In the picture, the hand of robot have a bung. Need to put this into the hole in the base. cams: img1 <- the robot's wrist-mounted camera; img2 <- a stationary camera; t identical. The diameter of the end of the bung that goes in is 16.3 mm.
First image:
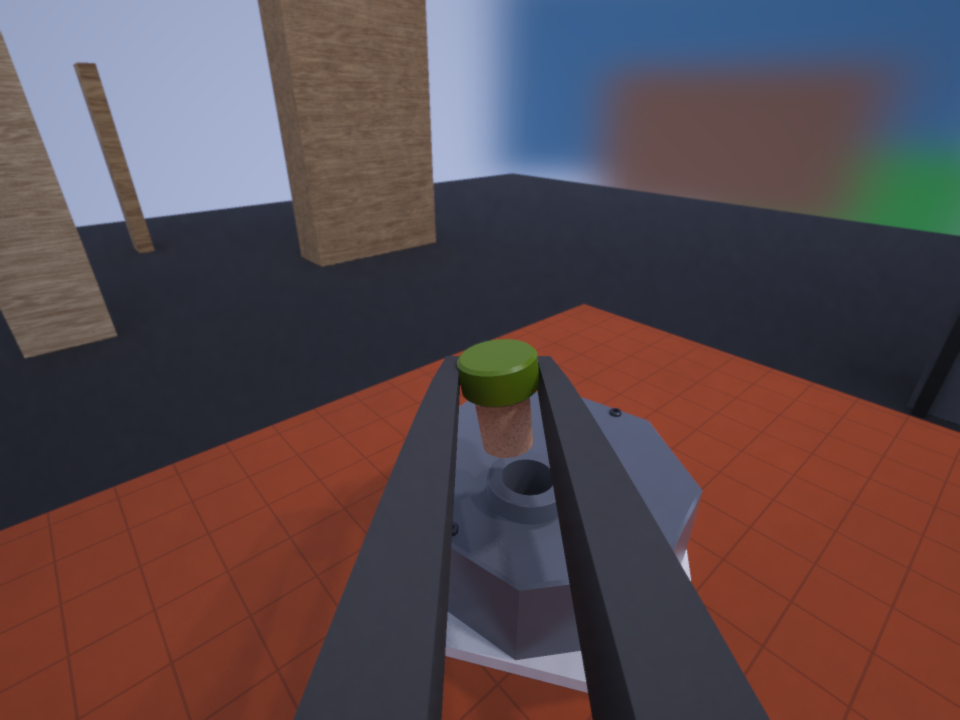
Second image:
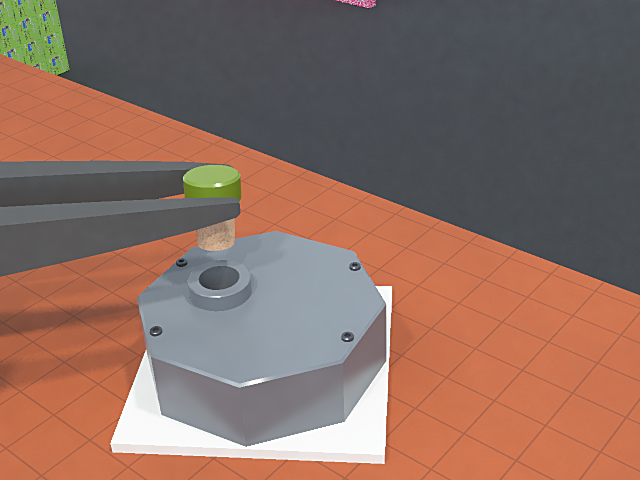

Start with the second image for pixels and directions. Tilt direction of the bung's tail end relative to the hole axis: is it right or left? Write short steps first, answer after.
Tip at (216, 242)
30 mm back along its center line: (211, 174)
If it were straight, that would be at (208, 179)
The difference has a component of 3.4 px right
At about 2.54 px/mm, that's 3.4 / 2.54 = 1.3 mm
Its tail end leans asin(1.3 / 30) = 2° that way, so its tip points left
Answer: right
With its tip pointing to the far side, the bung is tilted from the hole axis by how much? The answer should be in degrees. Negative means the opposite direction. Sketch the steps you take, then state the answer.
Tip at (216, 242)
30 mm back along its center line: (211, 174)
If it were straight, that would be at (208, 179)
The difference has a component of 5.0 px to the far side
At about 1.24 px/mm, that's 5.0 / 1.24 = 4.0 mm
Its tail end leans asin(4.0 / 30) = 8° that way, so its tip points to the near side
Answer: -8
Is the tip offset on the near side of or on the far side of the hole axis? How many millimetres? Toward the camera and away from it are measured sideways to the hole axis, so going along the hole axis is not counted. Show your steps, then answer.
The second image: tip at (216, 242), hole at (219, 277)
The first image: tip at (507, 442), hole at (527, 476)
Let g be the gap along the axis, d the offset away from the second image's camera, and s the offset to the right in the second image
s ≈ 0.6 mm
In the second image it looks 14.5 mm out along the axis: 0.81 g + 0.58 d = 14.5
In the first image it looks -6.7 mm across the axis (right is positive): -0.99 d - 0.13 s = -6.7
Solving: g = 13.1 mm, d = 6.7 mm
Answer: far side, 6.7 mm
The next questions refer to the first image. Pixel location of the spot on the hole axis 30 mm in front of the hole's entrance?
(532, 396)
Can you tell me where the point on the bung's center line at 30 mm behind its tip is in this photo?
(496, 354)
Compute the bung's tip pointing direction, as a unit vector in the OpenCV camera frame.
[0.13, 0.89, 0.43]
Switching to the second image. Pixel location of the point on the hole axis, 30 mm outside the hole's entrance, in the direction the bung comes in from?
(211, 216)
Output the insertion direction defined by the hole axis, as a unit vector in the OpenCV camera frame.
[0.03, 0.83, 0.55]
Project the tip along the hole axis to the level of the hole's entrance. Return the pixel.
(219, 268)
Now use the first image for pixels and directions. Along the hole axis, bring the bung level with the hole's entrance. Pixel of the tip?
(506, 475)
